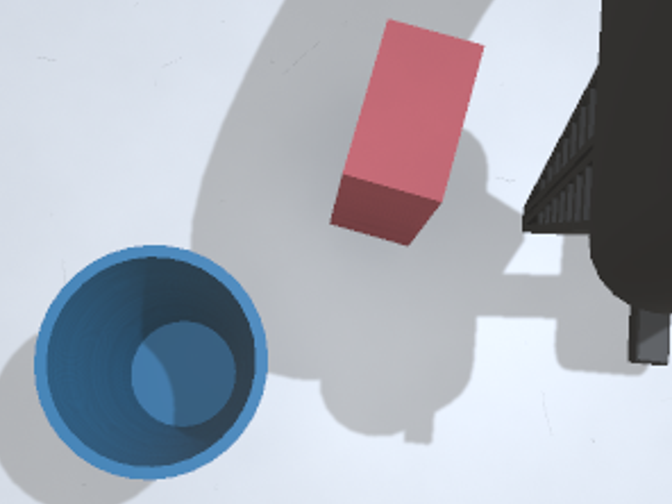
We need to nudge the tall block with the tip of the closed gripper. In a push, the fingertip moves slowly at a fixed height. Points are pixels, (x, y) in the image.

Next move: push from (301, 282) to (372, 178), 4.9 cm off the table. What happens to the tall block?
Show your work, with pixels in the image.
In the image, it goes mostly up.
The center of mass is at (399, 143). Projected to the push's height, it's at (403, 133).
The push's line passes through the center of mass.
Pushing up, through the center of mass, slides it with almost no turn.
Answer: It slides along with almost no turn.
